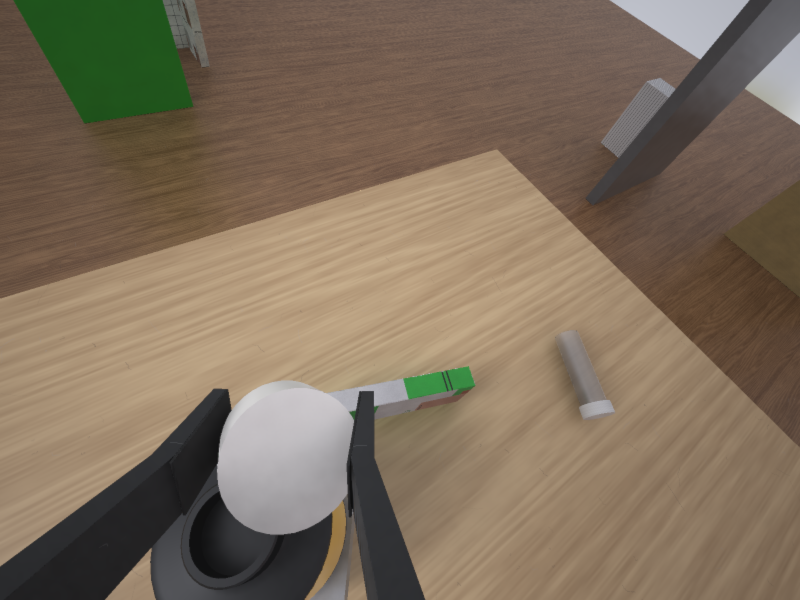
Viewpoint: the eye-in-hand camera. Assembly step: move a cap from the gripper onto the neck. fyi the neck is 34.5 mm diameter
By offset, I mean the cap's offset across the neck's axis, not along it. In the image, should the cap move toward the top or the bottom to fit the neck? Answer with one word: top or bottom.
bottom
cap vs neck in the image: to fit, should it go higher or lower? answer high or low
low
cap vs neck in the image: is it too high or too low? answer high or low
high
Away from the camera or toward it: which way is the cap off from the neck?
toward
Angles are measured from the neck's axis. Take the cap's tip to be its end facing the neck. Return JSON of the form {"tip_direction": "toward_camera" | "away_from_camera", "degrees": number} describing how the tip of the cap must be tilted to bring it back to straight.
{"tip_direction": "toward_camera", "degrees": 31}
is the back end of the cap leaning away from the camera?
no
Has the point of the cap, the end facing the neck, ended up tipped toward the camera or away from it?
Away from it
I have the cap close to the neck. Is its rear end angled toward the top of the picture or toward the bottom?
Bottom
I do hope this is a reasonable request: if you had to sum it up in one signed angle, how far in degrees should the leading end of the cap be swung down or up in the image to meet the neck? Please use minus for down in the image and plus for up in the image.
-15°
